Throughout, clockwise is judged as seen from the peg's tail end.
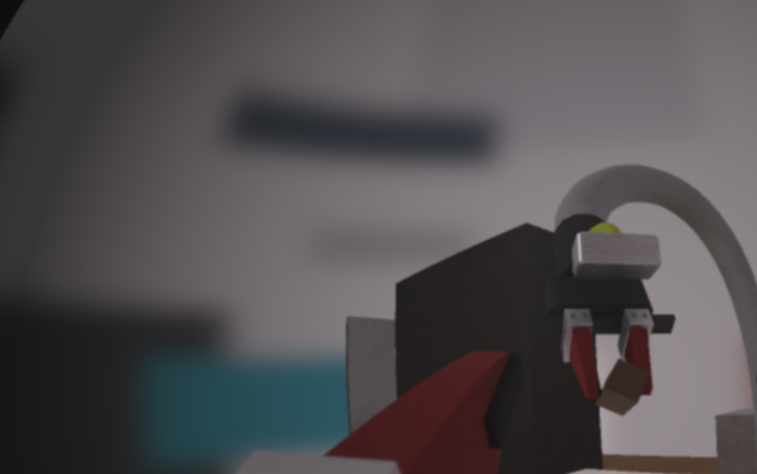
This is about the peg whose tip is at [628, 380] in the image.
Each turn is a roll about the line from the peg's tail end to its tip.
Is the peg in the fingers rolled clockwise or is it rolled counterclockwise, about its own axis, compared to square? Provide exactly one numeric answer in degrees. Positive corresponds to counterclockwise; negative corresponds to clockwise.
+27
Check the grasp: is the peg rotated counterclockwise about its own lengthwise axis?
Yes
